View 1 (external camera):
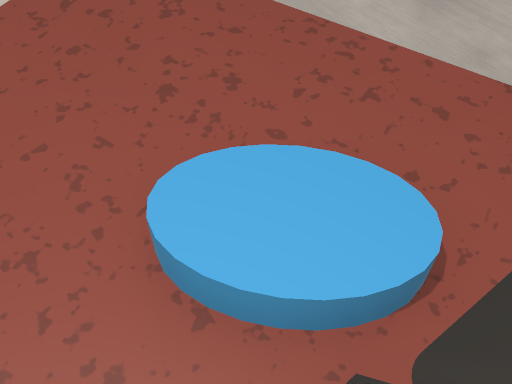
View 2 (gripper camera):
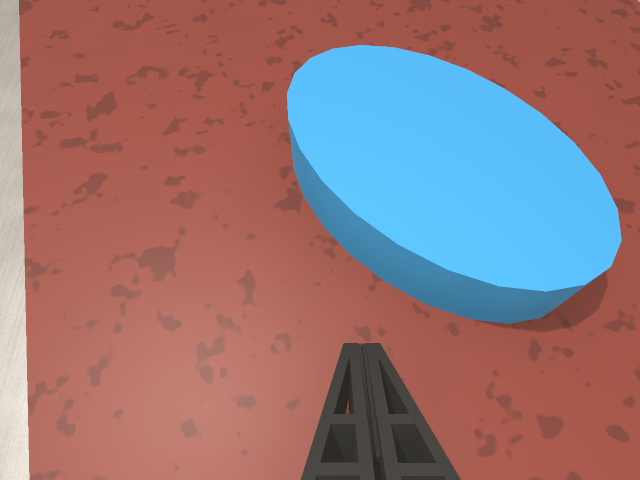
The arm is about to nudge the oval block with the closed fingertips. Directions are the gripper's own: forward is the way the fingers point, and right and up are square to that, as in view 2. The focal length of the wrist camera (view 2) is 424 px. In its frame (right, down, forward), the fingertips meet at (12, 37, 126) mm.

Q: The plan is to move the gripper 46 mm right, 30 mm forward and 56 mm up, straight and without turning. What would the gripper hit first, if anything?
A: The oval block
